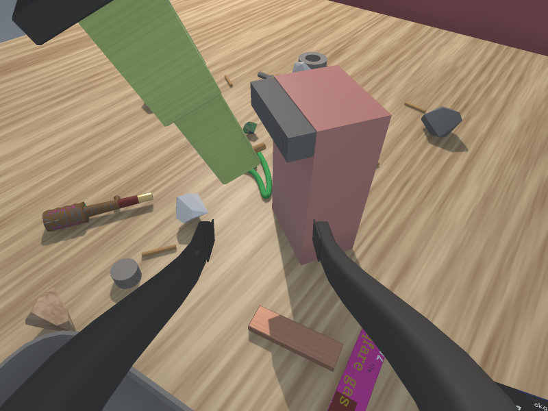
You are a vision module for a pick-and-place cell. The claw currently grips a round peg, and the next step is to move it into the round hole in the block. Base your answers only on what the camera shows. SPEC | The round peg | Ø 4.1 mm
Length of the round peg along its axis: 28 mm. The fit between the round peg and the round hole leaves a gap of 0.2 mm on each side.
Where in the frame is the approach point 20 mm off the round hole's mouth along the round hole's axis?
(248, 148)
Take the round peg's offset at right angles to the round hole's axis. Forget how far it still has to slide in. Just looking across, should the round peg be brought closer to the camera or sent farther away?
farther away
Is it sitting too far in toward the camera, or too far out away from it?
Too far in toward the camera
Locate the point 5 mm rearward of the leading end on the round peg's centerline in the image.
(256, 148)
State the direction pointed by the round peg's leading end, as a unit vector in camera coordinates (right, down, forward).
[0.81, -0.42, 0.41]
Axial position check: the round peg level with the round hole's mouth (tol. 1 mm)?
No
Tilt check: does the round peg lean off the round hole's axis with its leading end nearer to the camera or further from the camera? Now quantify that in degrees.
Hard to tell from this view: probably between 5.0° further and 40.0° further. I'd look again from closer, or from another side.
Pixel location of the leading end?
(264, 145)
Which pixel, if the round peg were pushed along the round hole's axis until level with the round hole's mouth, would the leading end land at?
(284, 141)
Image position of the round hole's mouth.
(281, 140)
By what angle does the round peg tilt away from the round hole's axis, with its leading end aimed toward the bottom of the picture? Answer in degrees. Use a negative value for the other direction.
-9.0
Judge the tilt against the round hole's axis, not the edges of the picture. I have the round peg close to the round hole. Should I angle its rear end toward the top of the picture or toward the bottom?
Top
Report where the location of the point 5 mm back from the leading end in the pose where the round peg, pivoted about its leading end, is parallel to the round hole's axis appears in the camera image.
(255, 147)
